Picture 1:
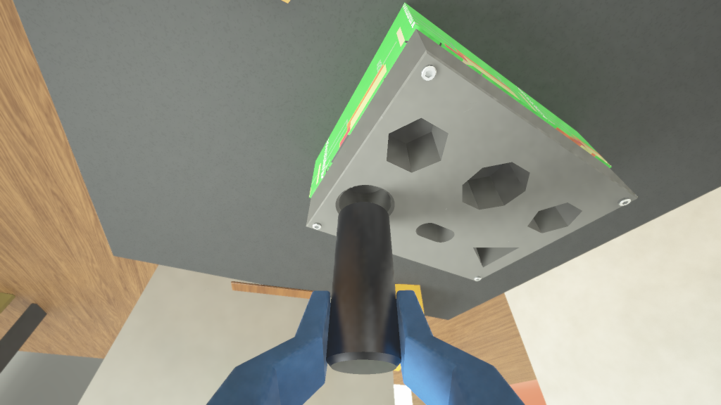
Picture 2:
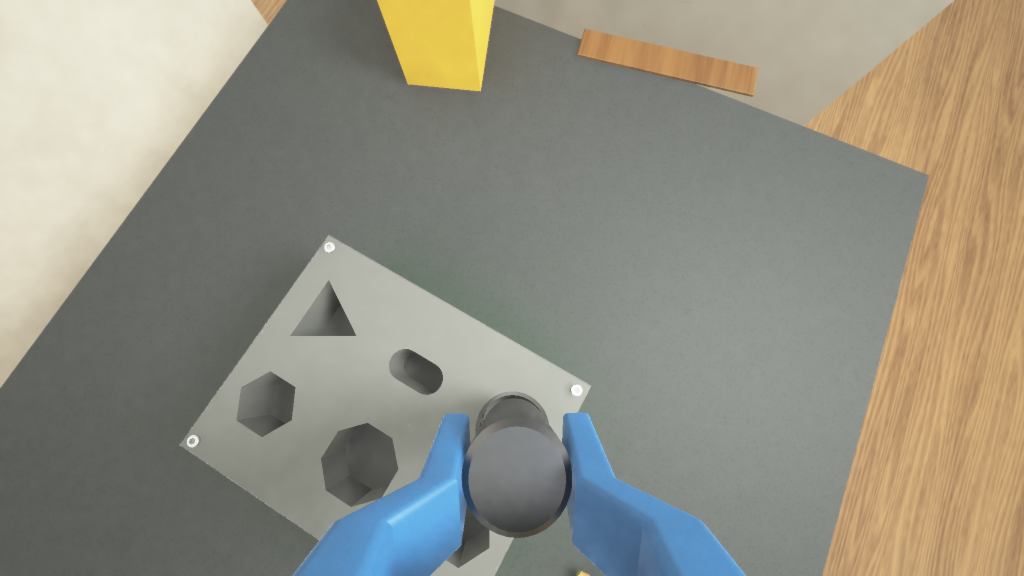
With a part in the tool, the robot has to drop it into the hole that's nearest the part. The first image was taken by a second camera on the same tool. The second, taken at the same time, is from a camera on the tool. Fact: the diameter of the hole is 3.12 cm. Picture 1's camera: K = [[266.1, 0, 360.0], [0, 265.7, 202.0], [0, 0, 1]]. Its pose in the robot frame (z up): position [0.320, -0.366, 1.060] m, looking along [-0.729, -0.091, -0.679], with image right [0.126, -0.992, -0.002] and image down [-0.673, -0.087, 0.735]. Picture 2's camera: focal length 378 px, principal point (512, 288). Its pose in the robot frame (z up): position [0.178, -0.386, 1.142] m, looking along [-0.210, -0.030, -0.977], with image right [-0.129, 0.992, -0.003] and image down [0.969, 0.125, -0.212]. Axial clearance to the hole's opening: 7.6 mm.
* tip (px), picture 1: (363, 216)
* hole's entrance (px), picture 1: (365, 206)
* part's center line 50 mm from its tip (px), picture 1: (363, 303)
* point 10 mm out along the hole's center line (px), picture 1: (365, 219)
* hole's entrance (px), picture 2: (512, 429)
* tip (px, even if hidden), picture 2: (514, 431)
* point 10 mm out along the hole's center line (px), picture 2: (512, 433)
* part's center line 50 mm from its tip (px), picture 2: (515, 456)
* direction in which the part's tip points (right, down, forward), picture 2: [0.00, 0.21, 0.98]
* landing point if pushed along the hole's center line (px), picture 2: (514, 429)
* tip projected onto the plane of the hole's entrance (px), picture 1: (363, 206)
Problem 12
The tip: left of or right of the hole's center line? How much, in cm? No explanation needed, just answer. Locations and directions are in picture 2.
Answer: right, 0.09 cm
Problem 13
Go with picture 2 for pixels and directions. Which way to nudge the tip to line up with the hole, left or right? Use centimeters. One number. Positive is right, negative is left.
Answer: -0.09
